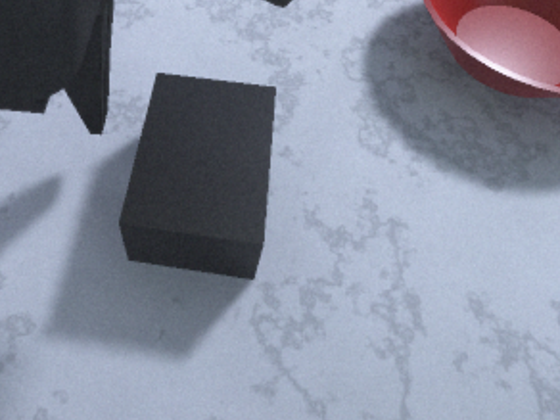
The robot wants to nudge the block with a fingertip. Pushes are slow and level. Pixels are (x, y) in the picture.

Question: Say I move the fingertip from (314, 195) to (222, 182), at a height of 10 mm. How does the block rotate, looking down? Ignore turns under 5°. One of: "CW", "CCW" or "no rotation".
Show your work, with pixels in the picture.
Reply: In the picture, it goes mostly left.
The center of mass is at (203, 172). Projected to the push's height, it's at (203, 182).
The push's line passes through the center of mass.
Pushing left, through the center of mass, slides it with almost no turn.
Answer: no rotation
